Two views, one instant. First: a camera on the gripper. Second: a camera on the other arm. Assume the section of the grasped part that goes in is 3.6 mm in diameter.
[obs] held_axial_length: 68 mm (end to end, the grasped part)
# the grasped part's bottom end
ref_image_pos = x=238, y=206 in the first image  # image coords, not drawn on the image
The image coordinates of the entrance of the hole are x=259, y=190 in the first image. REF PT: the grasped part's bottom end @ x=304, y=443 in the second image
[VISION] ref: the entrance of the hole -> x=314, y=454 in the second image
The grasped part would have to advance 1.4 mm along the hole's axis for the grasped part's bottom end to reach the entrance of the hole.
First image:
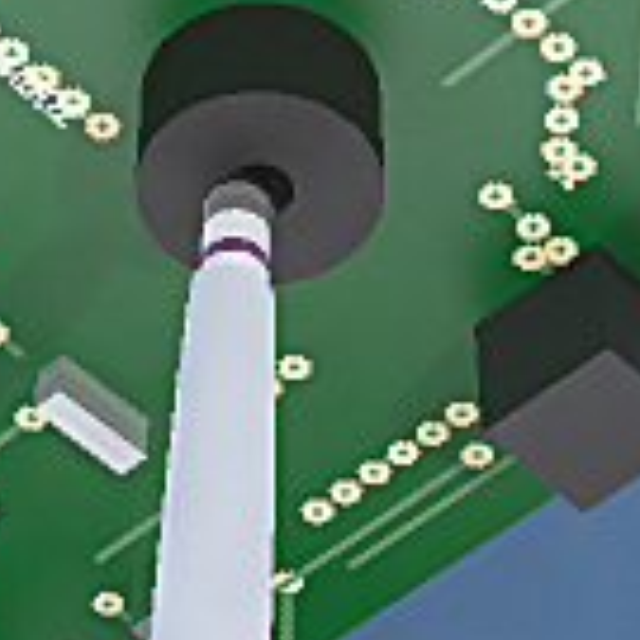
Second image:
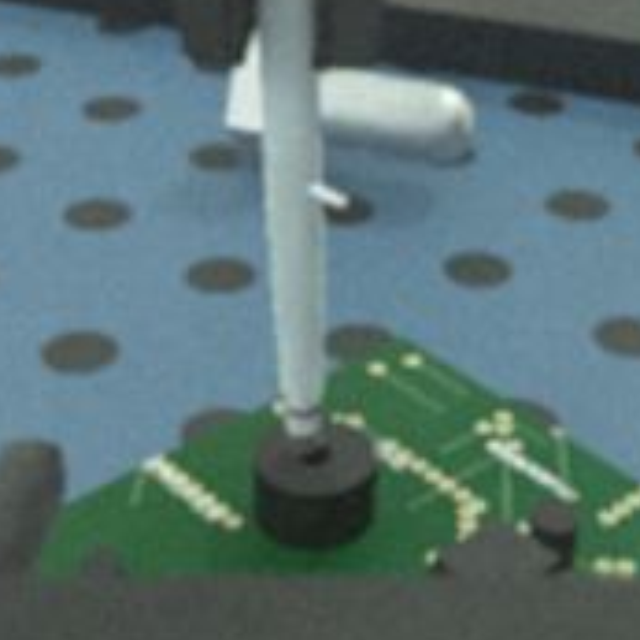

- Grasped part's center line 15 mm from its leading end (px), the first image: x=225, y=404
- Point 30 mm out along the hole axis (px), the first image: x=255, y=613
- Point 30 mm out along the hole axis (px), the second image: x=314, y=202
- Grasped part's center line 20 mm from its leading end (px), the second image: x=297, y=280
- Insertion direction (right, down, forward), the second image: [-0.03, 0.81, 0.59]
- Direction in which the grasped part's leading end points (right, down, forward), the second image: [0.00, 0.81, 0.59]
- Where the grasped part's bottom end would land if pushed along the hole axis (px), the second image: x=304, y=453
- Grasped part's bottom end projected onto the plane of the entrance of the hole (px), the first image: x=238, y=190
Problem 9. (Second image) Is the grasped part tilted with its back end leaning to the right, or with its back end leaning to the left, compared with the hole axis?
Left
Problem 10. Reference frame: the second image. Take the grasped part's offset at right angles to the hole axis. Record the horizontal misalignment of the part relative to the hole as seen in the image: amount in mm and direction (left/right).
1.1 mm left
